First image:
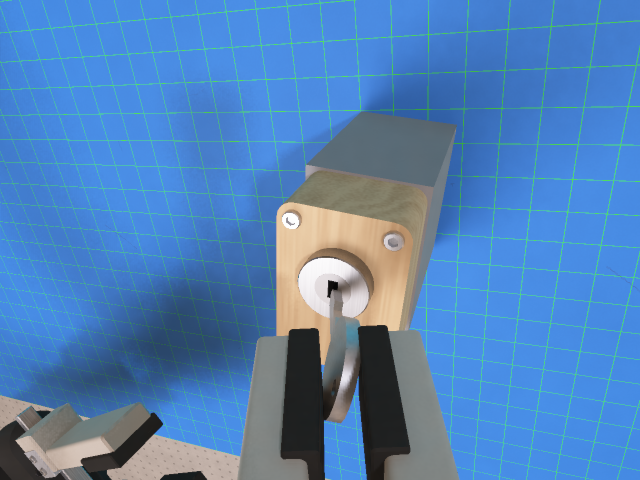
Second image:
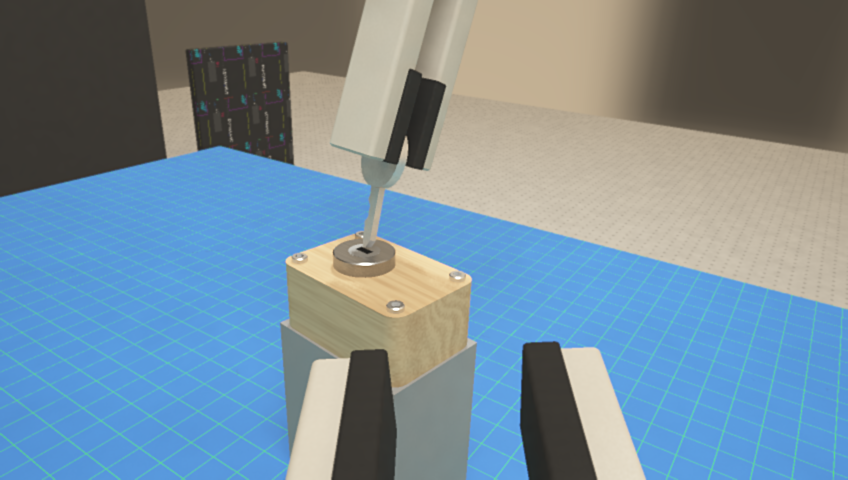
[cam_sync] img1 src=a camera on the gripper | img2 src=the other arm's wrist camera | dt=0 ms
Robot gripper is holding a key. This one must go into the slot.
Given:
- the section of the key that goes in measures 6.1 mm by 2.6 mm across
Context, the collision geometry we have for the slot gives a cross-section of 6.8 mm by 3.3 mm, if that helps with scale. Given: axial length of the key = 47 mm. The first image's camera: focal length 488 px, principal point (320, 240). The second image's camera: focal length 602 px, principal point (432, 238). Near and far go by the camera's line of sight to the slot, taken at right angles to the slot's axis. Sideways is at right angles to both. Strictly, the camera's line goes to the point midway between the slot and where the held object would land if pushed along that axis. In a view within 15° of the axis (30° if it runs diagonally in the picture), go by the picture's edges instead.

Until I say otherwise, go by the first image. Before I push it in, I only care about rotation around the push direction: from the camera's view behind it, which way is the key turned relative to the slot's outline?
Clockwise
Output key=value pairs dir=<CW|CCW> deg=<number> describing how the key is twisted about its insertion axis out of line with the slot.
dir=CW deg=11
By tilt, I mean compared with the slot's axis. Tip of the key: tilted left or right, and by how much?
Left by 16°
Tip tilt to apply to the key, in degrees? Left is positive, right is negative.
-16°
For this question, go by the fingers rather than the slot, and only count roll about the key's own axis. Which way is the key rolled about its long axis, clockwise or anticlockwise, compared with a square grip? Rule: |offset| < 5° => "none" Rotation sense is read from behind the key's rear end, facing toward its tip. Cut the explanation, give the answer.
Clockwise
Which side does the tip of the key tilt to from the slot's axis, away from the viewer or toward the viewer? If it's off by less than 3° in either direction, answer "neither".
Away
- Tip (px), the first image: (335, 292)
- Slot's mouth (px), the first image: (332, 289)
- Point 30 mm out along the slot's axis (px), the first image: (297, 352)
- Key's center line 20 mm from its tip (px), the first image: (337, 331)
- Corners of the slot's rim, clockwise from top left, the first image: (328, 279), (338, 282), (336, 299), (327, 297)
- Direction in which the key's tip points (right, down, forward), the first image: [0.00, -0.43, 0.90]
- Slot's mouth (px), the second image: (364, 250)
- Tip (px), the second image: (366, 246)
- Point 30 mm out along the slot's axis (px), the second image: (363, 174)
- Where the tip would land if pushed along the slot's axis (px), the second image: (366, 249)
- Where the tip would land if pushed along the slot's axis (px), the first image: (336, 290)
